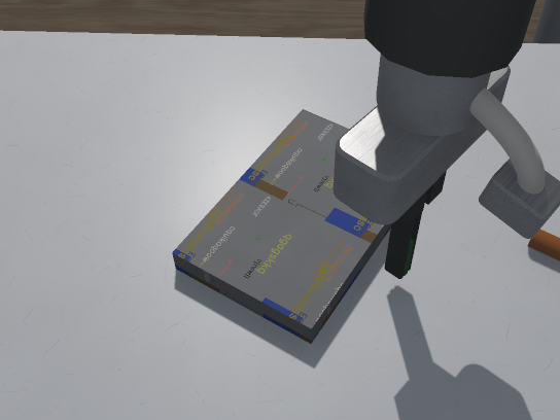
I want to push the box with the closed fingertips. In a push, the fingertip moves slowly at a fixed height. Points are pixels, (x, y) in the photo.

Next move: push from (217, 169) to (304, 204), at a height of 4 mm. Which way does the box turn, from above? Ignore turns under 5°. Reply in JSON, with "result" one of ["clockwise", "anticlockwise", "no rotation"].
{"result": "clockwise"}
